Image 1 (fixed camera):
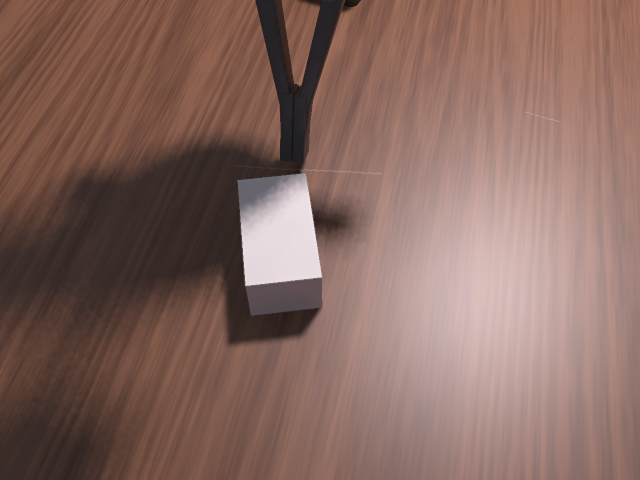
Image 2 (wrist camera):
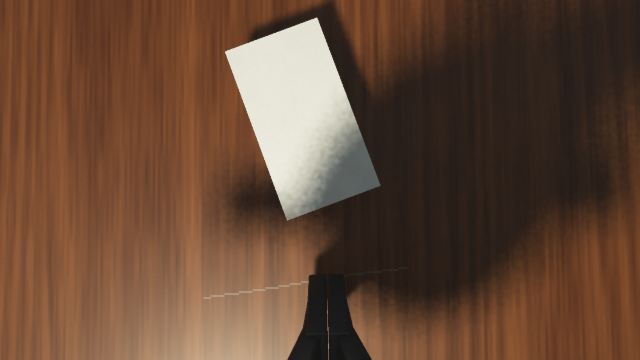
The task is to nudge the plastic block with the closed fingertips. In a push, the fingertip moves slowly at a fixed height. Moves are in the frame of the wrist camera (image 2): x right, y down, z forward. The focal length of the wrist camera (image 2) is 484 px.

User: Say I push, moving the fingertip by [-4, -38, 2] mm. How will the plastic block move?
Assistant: It slides along with almost no turn.

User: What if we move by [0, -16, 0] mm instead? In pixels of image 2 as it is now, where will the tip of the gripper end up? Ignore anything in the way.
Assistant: [326, 245]
